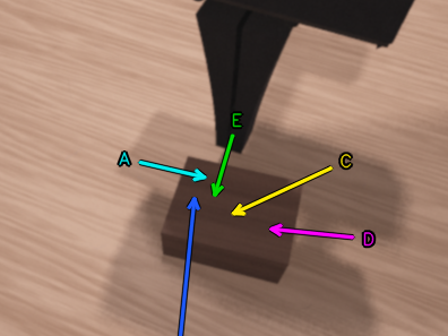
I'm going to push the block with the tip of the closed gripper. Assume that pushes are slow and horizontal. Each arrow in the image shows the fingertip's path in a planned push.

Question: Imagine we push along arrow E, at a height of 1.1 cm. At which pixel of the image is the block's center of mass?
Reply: (232, 219)

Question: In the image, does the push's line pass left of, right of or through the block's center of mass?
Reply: Left of it

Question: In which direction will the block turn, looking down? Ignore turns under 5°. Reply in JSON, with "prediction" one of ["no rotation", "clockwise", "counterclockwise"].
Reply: {"prediction": "counterclockwise"}
